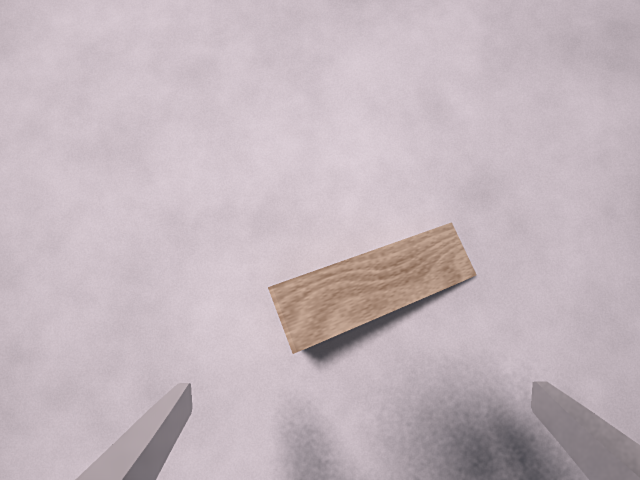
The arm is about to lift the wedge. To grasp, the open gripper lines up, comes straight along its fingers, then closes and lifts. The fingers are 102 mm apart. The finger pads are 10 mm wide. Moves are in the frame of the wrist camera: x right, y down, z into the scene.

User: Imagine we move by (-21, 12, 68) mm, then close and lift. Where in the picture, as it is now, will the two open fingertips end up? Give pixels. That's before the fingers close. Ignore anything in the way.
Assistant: (192, 366) and (411, 364)

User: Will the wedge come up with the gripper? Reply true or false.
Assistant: false
